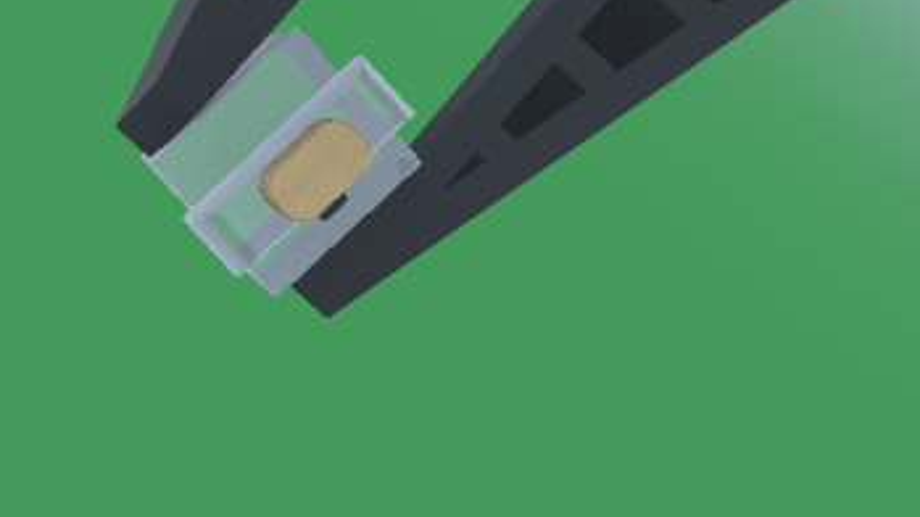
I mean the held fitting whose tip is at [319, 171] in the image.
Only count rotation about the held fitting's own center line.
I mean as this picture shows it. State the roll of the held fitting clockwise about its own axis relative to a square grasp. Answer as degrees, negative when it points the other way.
5

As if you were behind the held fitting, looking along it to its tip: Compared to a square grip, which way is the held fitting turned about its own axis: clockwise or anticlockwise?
Anticlockwise

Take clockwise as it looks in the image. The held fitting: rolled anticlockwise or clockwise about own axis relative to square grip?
Clockwise
